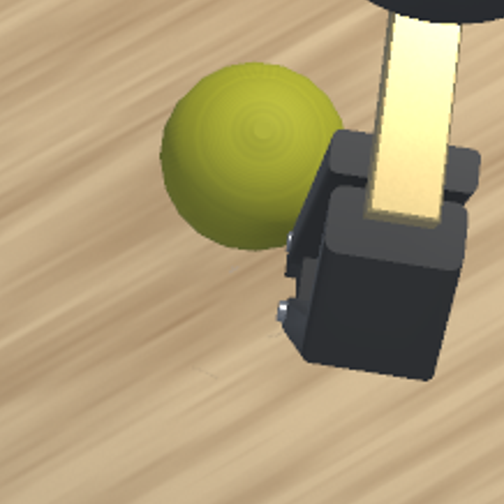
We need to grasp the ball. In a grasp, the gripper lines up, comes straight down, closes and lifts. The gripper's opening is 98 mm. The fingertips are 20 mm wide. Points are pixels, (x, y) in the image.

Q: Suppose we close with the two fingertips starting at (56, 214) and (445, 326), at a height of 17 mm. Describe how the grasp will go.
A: It slips out as the fingers close.
